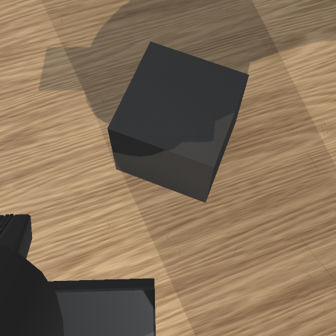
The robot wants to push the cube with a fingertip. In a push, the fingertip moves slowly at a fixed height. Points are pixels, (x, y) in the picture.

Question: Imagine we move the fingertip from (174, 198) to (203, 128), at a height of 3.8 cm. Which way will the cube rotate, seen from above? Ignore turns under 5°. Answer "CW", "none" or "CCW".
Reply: CCW
